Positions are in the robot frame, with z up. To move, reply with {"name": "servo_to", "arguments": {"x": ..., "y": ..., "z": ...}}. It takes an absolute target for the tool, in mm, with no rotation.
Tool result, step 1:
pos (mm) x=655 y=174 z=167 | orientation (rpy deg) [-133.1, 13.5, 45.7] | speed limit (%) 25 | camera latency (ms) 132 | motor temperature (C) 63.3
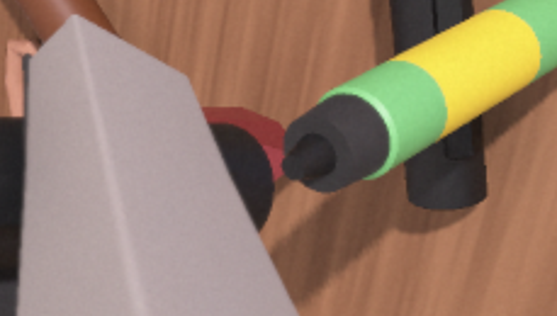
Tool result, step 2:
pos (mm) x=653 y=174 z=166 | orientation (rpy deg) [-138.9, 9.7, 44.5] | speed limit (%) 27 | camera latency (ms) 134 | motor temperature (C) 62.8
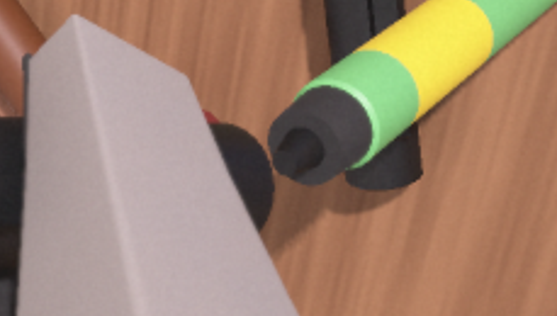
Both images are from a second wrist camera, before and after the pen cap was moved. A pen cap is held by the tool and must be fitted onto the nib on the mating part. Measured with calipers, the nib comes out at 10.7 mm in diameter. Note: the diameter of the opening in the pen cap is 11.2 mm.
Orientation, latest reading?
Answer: [-138.9, 9.7, 44.5]
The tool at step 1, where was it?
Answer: x=655 y=174 z=167
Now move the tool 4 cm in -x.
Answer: {"name": "servo_to", "arguments": {"x": 613, "y": 174, "z": 166}}
